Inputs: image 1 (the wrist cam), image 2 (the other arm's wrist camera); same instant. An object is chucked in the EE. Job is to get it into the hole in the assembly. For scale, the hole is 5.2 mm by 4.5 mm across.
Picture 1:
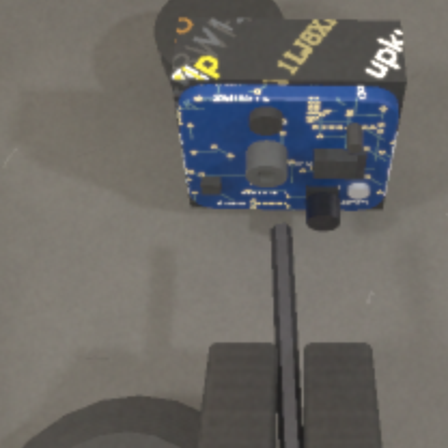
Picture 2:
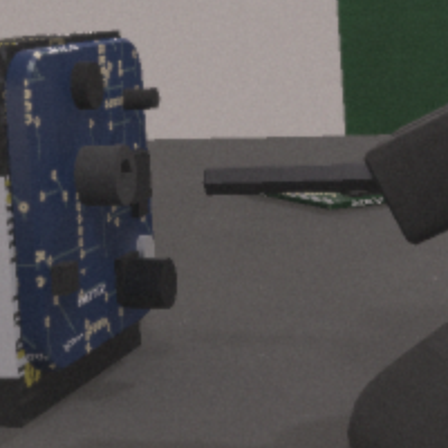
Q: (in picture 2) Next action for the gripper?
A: Swing the object's tail end 3° towards the camera, pivoting on its tip. Shift the object 1.1 mm up in the image and 3.5 mm towards the camera. Then slide it straight in.
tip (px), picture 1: (281, 227)
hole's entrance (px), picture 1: (266, 176)
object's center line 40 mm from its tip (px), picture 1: (290, 433)
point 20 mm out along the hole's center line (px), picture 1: (263, 264)
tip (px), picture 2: (206, 181)
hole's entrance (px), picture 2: (126, 175)
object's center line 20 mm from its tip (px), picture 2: (344, 177)
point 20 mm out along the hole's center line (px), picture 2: (258, 172)
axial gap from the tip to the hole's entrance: 11.1 mm
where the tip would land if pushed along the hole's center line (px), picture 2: (134, 182)
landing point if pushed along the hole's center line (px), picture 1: (281, 180)
